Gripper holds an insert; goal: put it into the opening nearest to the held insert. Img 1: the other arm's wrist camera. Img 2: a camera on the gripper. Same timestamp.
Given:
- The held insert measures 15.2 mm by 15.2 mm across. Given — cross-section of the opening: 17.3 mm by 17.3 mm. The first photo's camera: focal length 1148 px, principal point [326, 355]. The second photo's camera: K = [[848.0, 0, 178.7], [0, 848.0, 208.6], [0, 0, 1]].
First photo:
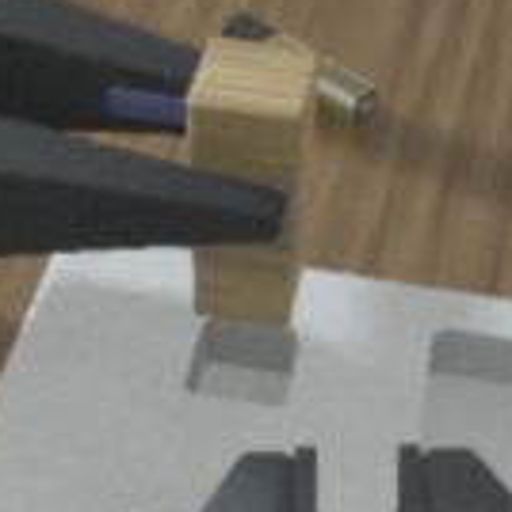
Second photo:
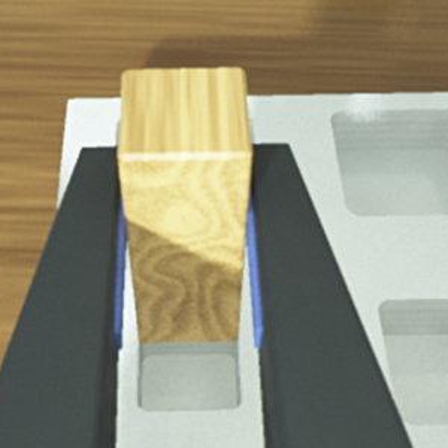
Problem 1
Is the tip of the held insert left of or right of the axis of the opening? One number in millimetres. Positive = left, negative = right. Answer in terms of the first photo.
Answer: -0.8
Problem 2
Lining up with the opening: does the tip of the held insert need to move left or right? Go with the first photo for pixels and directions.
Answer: Left
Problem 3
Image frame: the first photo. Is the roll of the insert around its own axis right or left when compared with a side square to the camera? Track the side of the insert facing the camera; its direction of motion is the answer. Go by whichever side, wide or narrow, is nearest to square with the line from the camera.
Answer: Left
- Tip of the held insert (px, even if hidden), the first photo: [250, 289]
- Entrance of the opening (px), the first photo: [243, 359]
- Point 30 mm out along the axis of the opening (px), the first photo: [246, 232]
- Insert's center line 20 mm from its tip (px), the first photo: [252, 195]
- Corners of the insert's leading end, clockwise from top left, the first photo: [215, 252], [301, 265], [286, 329], [196, 314]
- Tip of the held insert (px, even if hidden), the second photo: [187, 301]
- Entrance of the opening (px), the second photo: [188, 362]
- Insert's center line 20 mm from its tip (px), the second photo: [186, 221]
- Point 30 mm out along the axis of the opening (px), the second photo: [186, 259]
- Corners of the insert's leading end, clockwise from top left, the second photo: [143, 265], [231, 263], [235, 340], [141, 342]
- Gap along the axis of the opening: 17.7 mm
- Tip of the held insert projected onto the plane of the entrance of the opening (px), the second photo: [188, 358]
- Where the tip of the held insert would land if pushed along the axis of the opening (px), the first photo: [248, 360]
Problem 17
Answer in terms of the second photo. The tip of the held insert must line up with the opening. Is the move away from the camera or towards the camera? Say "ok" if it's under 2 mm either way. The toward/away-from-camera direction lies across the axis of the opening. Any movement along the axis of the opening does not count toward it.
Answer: ok
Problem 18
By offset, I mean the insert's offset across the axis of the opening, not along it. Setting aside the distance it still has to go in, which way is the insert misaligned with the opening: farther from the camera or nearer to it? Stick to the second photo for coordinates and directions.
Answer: Farther
